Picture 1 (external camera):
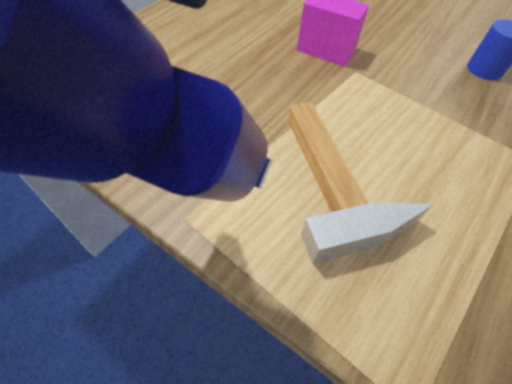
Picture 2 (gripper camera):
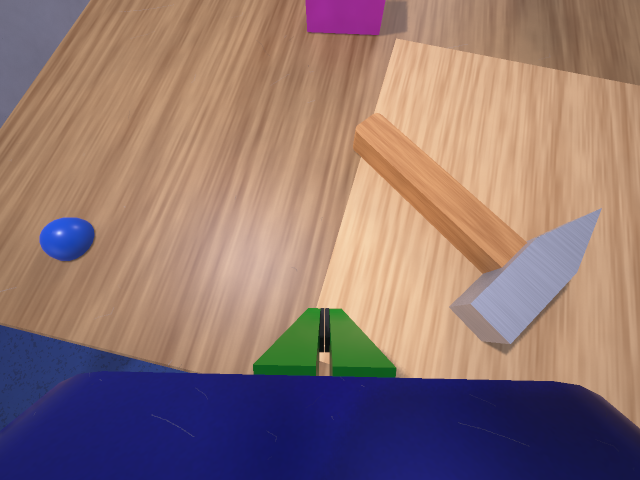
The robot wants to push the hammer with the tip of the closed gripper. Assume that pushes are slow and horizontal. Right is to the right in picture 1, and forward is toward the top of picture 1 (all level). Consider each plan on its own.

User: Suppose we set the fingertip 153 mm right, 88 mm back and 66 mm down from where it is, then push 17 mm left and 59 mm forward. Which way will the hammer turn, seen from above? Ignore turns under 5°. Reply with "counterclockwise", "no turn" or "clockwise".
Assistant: no turn

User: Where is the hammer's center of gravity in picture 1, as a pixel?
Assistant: (354, 223)

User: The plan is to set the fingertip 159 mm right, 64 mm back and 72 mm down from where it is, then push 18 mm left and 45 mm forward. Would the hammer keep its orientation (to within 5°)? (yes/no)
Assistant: no

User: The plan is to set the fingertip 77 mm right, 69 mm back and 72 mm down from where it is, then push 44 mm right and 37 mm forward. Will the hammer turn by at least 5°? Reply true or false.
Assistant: false
